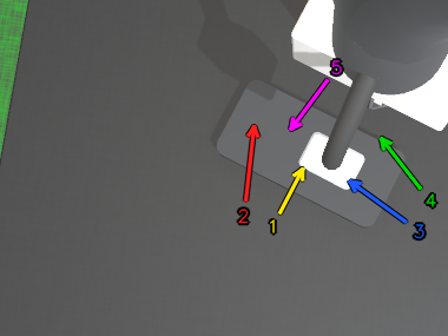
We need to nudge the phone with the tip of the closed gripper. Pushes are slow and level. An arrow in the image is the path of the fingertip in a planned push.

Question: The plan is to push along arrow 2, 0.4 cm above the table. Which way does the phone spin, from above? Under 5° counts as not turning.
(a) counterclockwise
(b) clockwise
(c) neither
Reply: b
